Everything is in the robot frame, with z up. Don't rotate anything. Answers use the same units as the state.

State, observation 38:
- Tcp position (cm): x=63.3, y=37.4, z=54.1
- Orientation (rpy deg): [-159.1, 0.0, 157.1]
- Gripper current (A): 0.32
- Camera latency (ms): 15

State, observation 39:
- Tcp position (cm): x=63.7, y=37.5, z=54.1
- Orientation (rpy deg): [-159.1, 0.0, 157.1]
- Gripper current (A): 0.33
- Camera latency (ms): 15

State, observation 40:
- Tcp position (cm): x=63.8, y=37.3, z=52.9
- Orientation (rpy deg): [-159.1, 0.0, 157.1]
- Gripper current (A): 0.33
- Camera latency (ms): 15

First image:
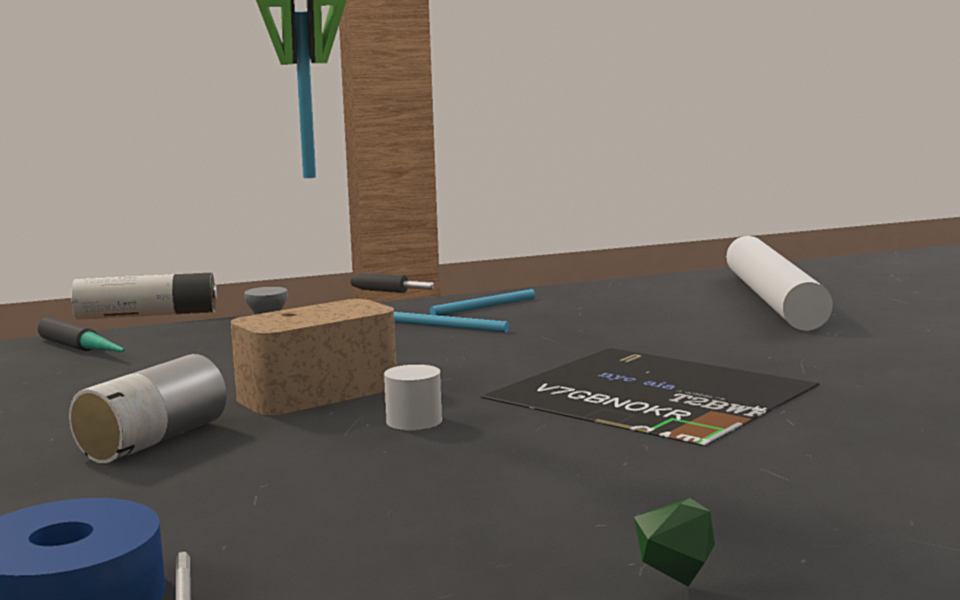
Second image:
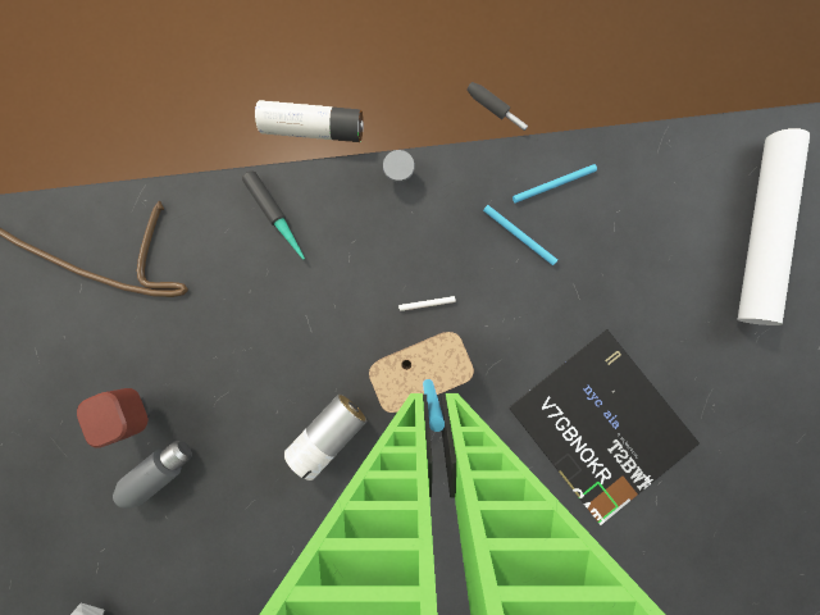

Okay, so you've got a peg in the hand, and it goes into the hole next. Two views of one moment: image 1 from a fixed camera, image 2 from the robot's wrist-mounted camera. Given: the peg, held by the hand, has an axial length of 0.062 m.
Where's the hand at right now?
x=63.8, y=37.3, z=52.9
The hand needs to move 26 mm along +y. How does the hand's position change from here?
x=0.0, y=2.6, z=0.0
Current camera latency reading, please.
15 ms
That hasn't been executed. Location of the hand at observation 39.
x=63.7, y=37.5, z=54.1
